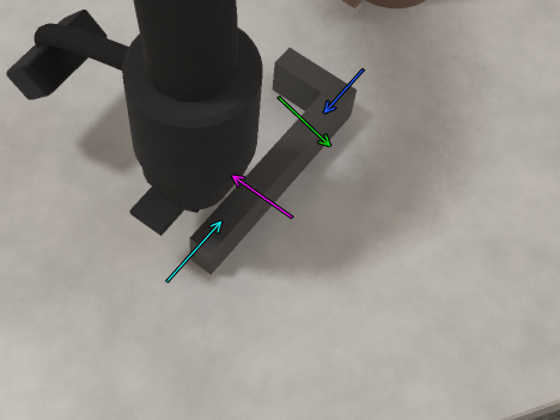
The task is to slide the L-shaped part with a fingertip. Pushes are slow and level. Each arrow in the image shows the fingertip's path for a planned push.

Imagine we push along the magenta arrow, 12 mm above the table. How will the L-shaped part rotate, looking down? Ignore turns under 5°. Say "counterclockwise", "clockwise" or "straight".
clockwise

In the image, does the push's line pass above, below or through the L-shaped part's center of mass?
Below it

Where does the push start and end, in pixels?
From (291, 217) to (233, 176)
